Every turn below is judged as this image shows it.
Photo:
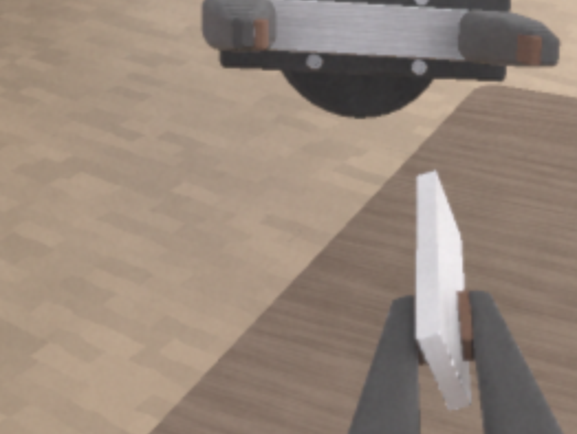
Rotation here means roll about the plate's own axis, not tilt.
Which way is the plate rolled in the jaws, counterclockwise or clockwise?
Counterclockwise

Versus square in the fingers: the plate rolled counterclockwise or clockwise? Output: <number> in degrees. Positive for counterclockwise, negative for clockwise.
15
